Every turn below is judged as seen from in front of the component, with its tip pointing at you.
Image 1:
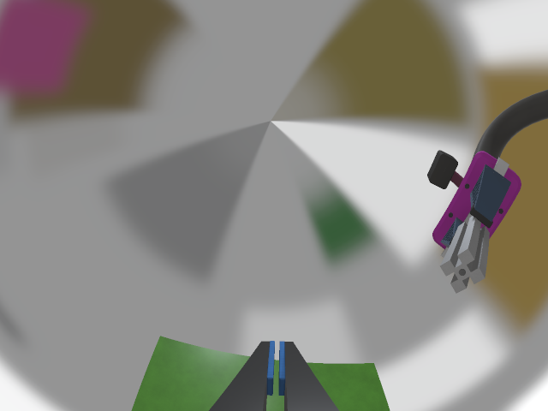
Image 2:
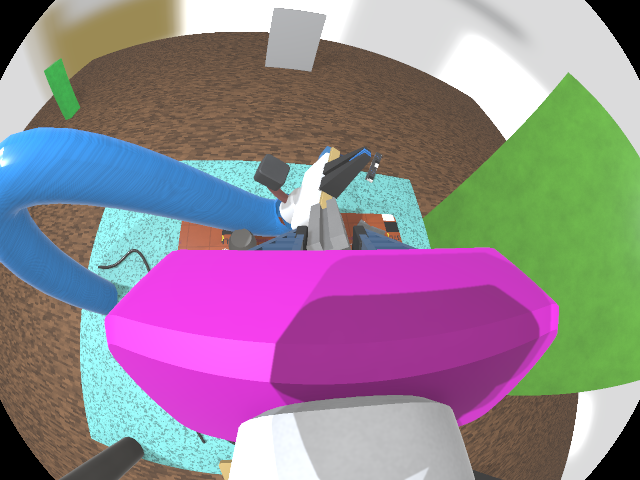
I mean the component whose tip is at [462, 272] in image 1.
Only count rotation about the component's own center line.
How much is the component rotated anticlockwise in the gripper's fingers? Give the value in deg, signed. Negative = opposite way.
-20

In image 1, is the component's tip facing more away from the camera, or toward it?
toward
